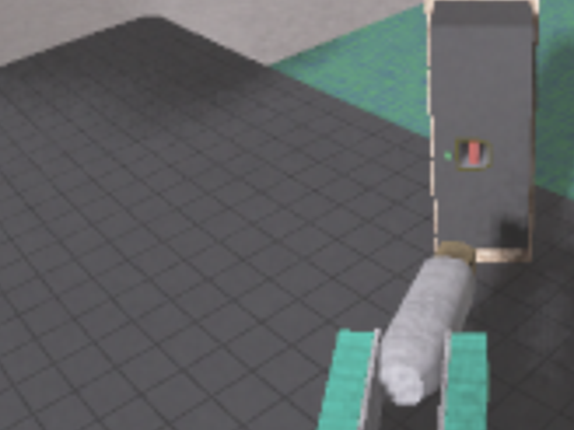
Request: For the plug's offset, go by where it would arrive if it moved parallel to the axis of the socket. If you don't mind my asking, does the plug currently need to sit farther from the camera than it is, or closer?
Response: closer

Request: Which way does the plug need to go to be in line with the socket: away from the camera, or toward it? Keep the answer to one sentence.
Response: It needs to go toward the camera.

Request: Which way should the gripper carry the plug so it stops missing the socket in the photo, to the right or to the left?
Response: It should carry it to the right.

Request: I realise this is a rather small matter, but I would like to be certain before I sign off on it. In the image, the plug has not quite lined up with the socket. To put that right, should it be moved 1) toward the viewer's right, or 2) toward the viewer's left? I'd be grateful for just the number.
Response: 1

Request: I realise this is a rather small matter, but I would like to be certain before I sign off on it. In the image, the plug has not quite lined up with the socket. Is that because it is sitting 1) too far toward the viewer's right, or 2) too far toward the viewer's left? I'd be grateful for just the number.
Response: 2

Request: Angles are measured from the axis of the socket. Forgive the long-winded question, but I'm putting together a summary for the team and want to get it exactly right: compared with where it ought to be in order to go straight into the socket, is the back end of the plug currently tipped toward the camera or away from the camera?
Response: Toward

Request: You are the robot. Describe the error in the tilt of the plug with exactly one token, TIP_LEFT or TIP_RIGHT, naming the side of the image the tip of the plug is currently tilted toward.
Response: TIP_RIGHT

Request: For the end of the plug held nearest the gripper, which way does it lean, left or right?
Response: left

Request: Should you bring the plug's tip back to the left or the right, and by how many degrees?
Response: The left, 9°
